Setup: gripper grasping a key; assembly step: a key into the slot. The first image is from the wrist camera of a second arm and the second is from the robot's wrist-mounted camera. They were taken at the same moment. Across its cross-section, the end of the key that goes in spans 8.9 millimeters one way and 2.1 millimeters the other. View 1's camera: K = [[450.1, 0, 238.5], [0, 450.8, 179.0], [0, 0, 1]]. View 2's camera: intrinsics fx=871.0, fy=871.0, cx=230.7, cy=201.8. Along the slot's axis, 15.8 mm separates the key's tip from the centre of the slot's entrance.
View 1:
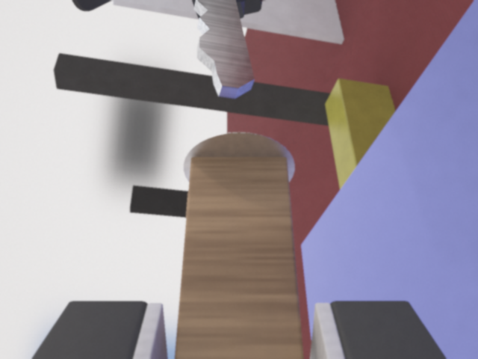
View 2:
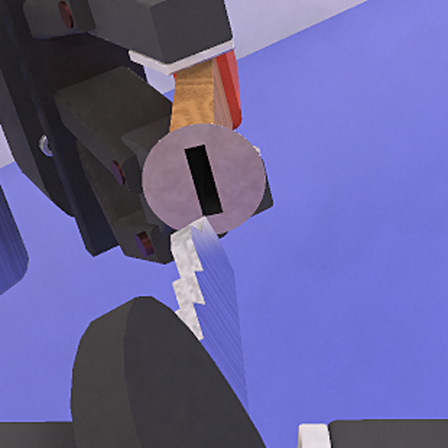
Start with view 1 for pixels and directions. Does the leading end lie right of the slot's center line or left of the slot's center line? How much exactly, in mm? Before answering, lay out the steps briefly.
Leading end at [228, 92], slot at [238, 170]
Gap along the axis ≈ 15.8 mm
Pushed straight in, it lands at [226, 172]
Its miss has a component of 12.1 px left
Scale that way ≈ 7.44 px/mm
Offset = 12.1 / 7.44 = 1.6 mm
So: 1.6 mm left
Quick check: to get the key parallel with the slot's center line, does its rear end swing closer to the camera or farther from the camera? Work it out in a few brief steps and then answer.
Leading end at [228, 92]
20 mm back along its center line: [216, 22]
If it were straight, that would be at [230, 17]
The difference has a component of 5.1 px farther from the camera
At about 4.83 px/mm, that's 5.1 / 4.83 = 1.1 mm
Its rear end leans asin(1.1 / 20) = 3° that way, so its leading end points closer to the camera
So: closer
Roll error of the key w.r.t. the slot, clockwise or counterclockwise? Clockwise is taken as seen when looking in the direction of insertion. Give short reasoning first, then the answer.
Across its leading end, its midline runs from [220, 91] to [236, 93]
Matched to the slot, that would run from [220, 93] to [237, 91]
So it's rolled about 16° counterclockwise
So: counterclockwise
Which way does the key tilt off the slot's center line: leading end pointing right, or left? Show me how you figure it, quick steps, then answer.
Leading end at [228, 92]
20 mm back along its center line: [216, 22]
If it were straight, that would be at [230, 17]
The difference has a component of 13.7 px left
At about 5.46 px/mm, that's 13.7 / 5.46 = 2.5 mm
Its rear end leans asin(2.5 / 20) = 7° that way, so its leading end points right
So: right
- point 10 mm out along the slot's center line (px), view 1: [238, 117]
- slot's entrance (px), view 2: [204, 181]
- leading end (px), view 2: [202, 231]
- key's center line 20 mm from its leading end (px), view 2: [204, 316]
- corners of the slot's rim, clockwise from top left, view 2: [184, 148], [204, 144], [223, 212], [203, 216]
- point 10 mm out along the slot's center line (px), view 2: [203, 219]
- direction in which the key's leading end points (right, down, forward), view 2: [-0.04, -0.32, 0.95]
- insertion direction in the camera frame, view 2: [-0.02, -0.44, 0.90]
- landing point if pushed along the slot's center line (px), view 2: [203, 168]
